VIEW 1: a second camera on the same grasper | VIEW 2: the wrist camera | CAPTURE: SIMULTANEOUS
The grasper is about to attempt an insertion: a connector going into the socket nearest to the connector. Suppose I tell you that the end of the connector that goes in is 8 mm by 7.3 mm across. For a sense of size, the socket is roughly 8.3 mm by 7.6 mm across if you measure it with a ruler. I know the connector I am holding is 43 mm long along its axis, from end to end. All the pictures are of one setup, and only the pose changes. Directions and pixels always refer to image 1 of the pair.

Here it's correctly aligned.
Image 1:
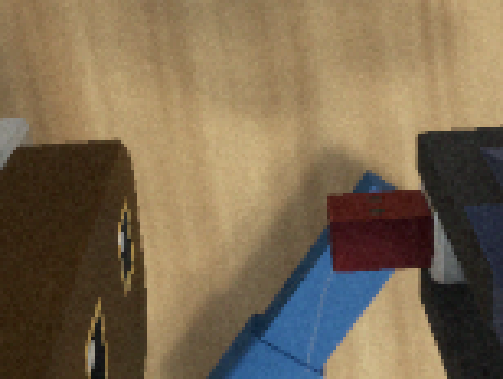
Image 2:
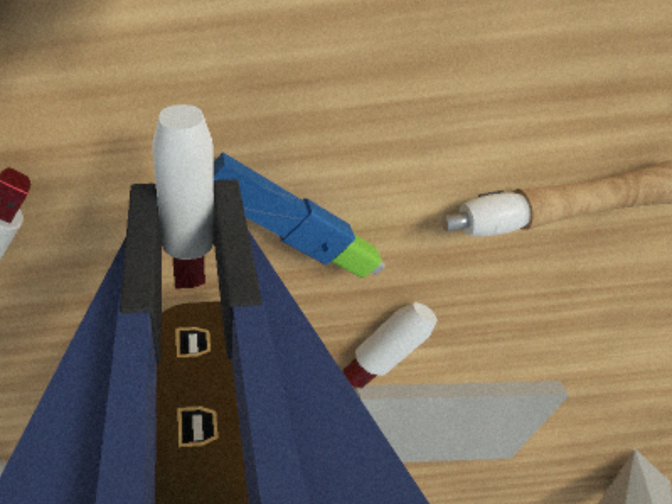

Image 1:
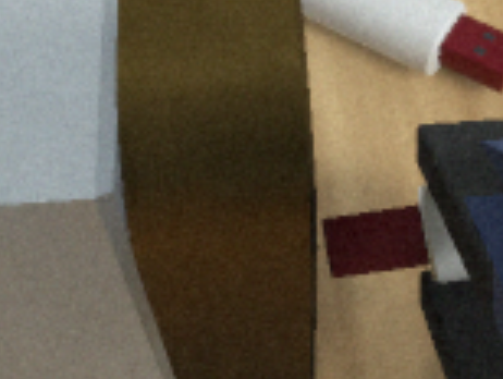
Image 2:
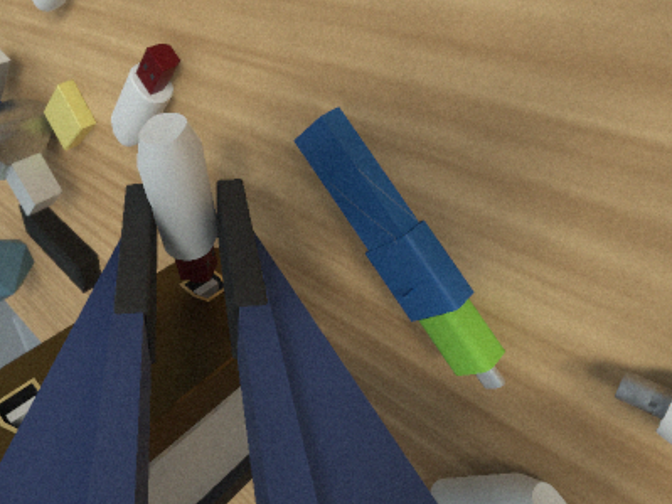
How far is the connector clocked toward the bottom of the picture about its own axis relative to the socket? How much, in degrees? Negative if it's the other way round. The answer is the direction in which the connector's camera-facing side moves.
26.4

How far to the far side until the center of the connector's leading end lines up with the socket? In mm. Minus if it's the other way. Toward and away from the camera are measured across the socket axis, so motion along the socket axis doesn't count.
-0.6

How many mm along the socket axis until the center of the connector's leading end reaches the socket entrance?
3.8 mm

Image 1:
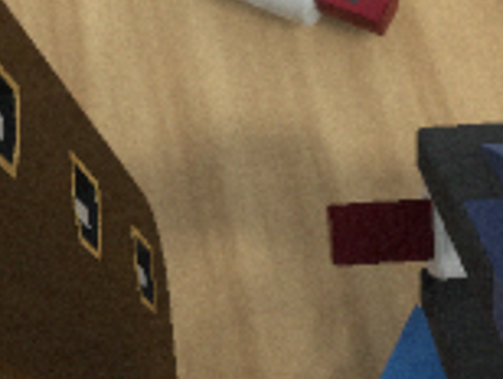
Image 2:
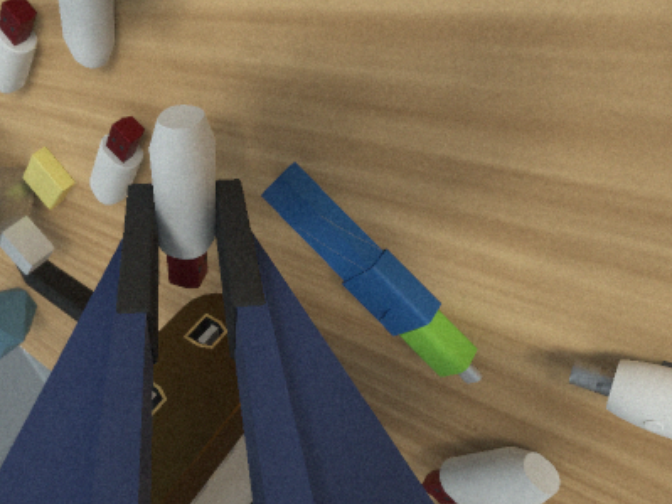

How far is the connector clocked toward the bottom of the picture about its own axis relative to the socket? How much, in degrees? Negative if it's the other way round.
17.9

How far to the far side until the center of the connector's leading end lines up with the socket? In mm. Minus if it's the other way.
1.3

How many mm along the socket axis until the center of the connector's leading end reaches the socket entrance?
23.7 mm

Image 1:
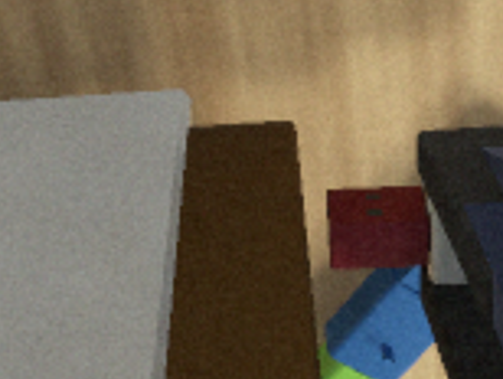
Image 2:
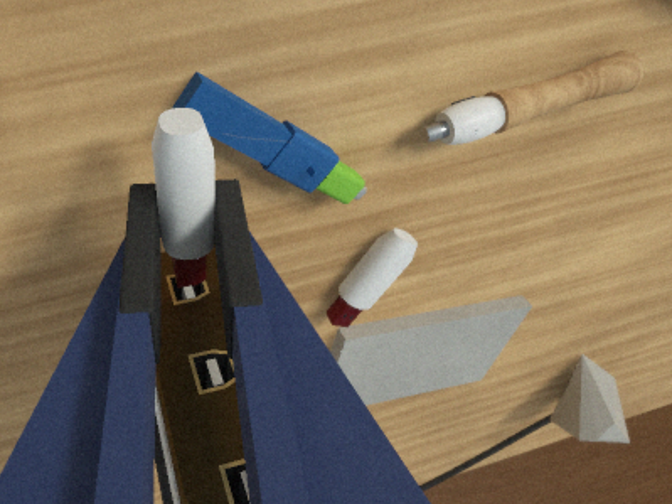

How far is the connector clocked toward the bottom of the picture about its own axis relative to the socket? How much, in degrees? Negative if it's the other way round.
-3.1

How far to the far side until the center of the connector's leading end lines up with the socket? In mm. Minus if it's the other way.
-1.3

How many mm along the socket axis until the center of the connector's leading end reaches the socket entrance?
3.1 mm

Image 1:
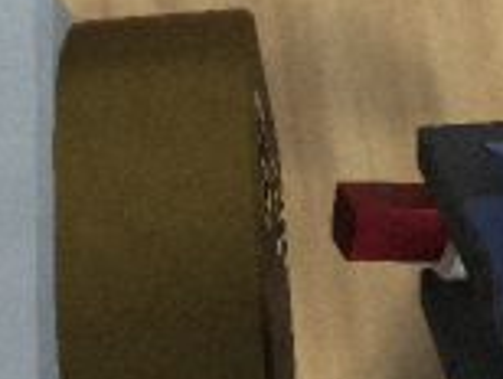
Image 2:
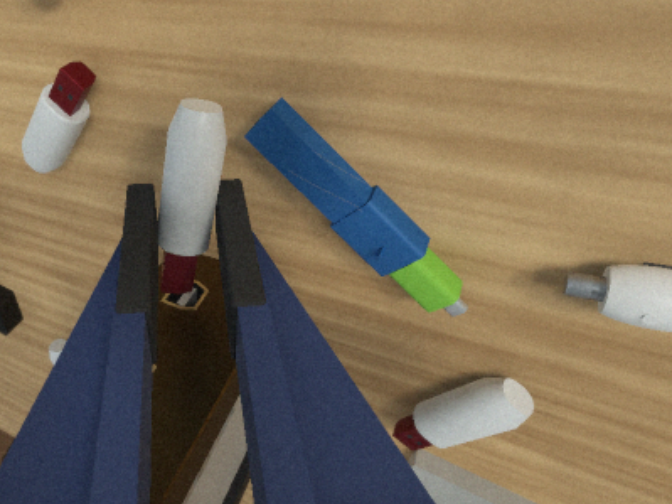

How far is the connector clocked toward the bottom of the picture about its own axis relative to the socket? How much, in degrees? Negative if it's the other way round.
31.5

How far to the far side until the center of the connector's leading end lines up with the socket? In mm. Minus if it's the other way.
3.7

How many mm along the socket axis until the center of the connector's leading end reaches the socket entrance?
7.0 mm
